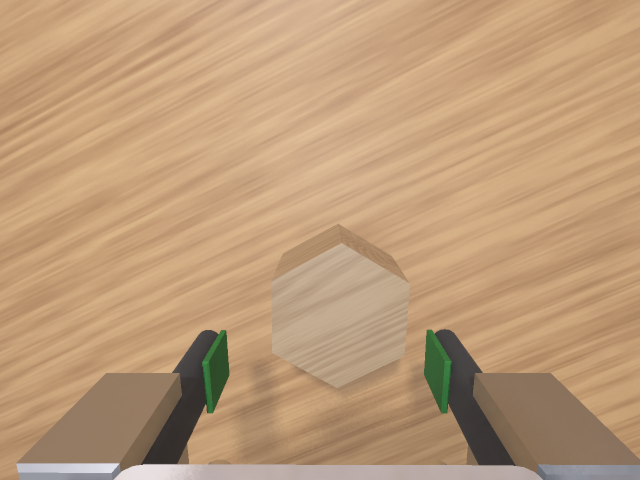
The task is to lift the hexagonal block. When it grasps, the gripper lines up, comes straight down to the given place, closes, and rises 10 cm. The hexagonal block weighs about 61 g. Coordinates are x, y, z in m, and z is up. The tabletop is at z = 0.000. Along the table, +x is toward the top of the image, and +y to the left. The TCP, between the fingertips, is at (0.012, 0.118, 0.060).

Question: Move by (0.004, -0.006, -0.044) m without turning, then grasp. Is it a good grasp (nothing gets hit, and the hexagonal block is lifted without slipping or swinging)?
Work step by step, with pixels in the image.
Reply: Open fingertips: (265, 295) and (413, 295)
Their height above the table: 0.017 m
Way in: clear.
The fingers overlap it by 0.024 m from their tips.
Width at the pads: 0.053 m
Once gripped, the pads press on it head-on.
Weight: about 61 g
Center of mass: (337, 299), 0.001 m horizontally from the middle of where it's gripped
The pads can hold that.
Answer: Yes
